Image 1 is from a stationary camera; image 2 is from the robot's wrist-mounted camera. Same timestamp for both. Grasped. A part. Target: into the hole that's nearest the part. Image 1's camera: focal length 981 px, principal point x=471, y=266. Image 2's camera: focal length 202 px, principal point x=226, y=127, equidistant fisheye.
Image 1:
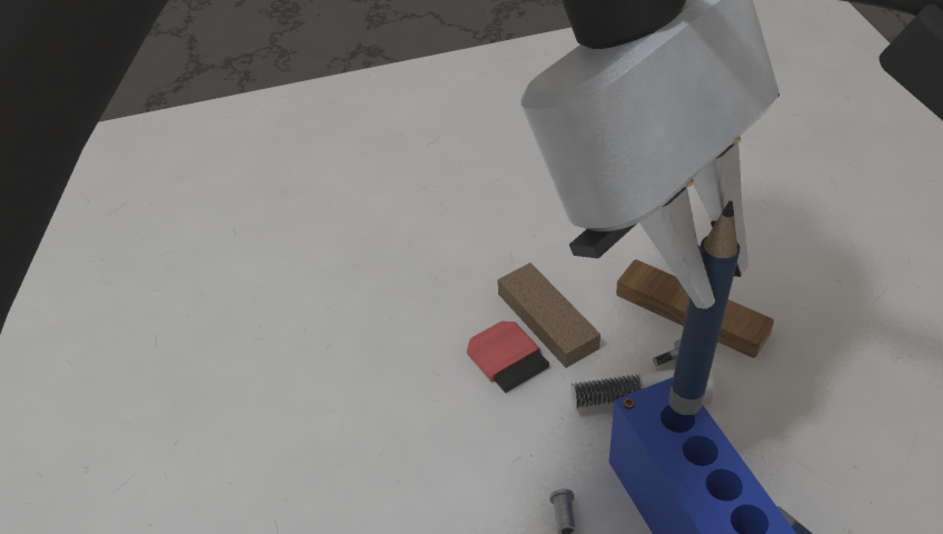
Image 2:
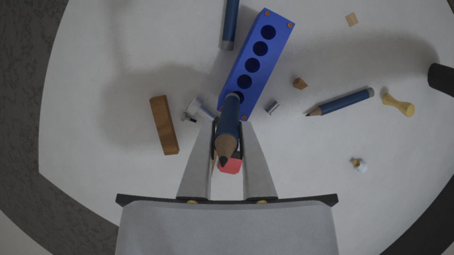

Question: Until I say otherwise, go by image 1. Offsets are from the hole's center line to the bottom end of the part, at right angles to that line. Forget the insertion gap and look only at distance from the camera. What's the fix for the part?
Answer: Move it toward the camera.
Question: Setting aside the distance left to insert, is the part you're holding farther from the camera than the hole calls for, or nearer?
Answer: Farther
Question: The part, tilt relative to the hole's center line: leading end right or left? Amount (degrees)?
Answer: 2 deg left
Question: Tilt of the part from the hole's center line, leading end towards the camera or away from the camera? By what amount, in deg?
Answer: 3 deg towards
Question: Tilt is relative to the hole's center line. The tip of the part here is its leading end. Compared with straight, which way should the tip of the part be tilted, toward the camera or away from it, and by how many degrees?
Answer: Away from the camera, 3°
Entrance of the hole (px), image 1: x=677, y=418
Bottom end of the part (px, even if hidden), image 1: x=684, y=403
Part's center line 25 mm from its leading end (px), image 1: x=692, y=371
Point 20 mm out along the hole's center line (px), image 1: x=681, y=395
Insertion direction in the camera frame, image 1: [0.05, 0.68, 0.73]
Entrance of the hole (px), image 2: x=236, y=98
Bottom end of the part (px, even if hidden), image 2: x=232, y=99
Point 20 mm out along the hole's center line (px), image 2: x=237, y=102
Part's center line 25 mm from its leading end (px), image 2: x=231, y=106
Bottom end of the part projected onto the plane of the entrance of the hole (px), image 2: x=232, y=98
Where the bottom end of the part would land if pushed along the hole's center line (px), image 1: x=683, y=411
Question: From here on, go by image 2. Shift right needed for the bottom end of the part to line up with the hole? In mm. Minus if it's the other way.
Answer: 5.3
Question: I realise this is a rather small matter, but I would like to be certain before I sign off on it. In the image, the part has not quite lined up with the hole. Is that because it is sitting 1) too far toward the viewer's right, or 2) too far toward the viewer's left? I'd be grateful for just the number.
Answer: 2
